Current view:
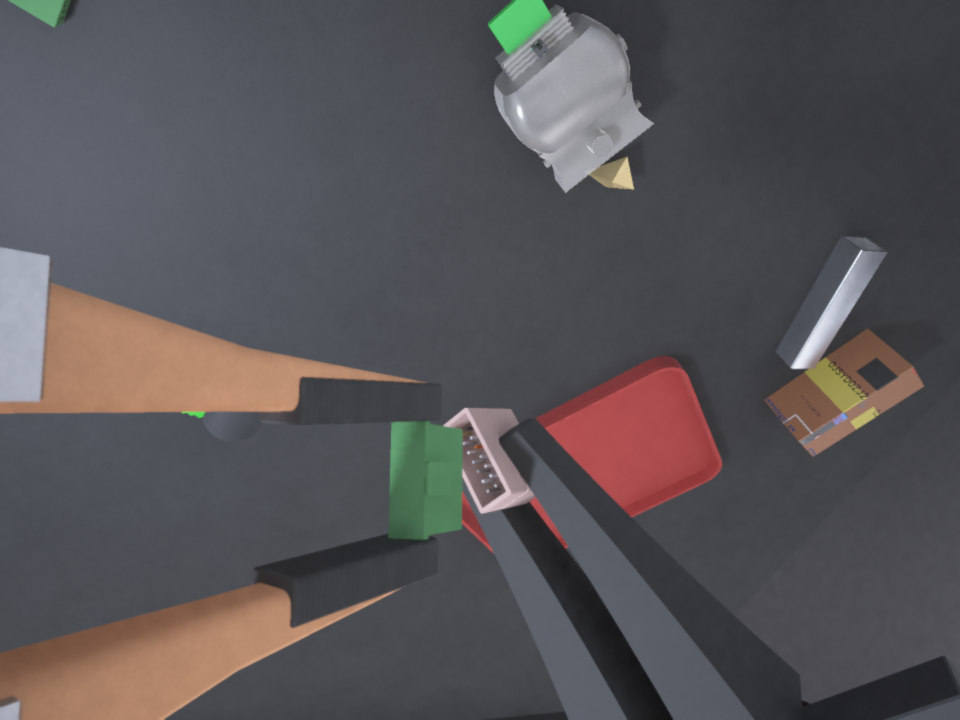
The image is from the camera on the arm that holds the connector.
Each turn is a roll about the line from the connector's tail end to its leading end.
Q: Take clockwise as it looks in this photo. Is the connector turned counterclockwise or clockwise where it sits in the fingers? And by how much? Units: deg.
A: Counterclockwise, 4°
